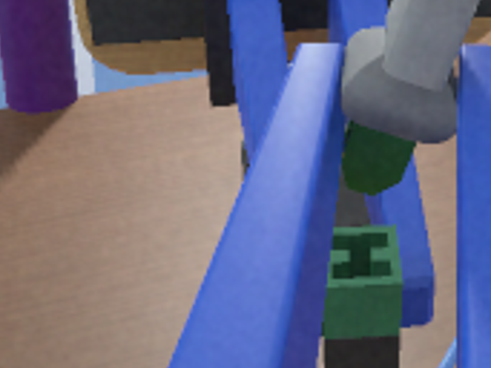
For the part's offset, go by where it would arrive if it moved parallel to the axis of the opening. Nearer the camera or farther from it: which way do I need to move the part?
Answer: Farther from it.

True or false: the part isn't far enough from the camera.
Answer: True

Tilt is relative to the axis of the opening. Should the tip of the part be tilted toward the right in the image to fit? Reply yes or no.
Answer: yes

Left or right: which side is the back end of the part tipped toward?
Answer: Right

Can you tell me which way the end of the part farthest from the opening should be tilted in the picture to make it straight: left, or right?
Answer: Left

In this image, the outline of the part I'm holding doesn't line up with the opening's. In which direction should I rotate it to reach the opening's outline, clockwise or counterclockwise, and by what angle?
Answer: Counterclockwise, 8°.

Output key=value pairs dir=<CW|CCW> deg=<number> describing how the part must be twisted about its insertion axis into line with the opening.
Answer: dir=CCW deg=8

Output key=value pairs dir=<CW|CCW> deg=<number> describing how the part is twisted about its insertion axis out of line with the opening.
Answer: dir=CW deg=8

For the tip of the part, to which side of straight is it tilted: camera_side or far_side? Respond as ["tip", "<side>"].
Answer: ["tip", "camera_side"]

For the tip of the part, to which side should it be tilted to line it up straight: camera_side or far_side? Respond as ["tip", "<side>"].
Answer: ["tip", "far_side"]

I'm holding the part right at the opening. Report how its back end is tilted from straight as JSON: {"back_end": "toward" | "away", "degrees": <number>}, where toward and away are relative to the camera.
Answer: {"back_end": "away", "degrees": 13}
